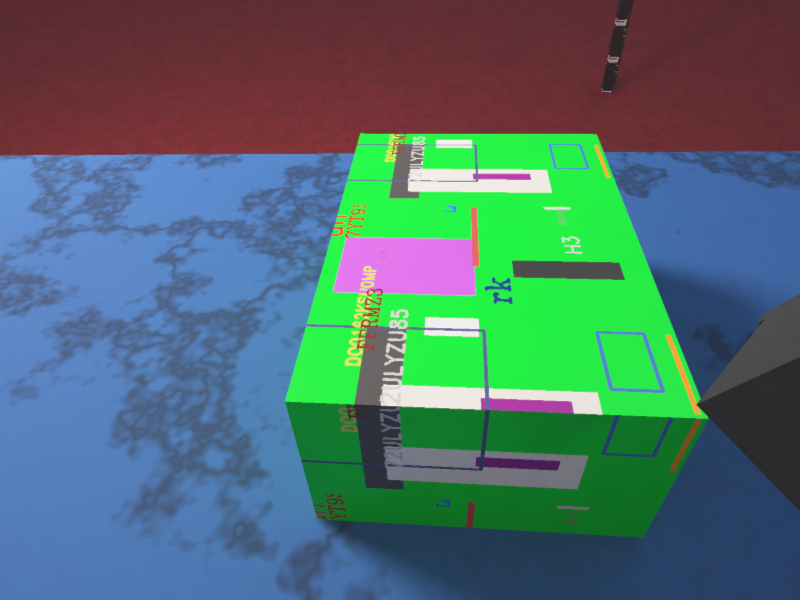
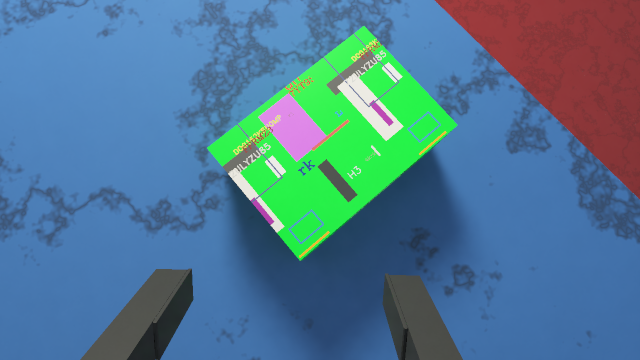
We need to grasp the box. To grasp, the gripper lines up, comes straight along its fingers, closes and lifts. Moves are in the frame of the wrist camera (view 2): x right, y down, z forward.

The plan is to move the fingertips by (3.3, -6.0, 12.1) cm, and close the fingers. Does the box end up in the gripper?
No.

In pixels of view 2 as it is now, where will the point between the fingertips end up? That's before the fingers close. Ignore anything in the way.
(345, 162)

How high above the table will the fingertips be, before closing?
0.9 cm

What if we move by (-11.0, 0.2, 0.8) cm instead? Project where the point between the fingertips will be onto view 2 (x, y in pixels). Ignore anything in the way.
(53, 287)

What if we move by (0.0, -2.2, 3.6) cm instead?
(293, 227)
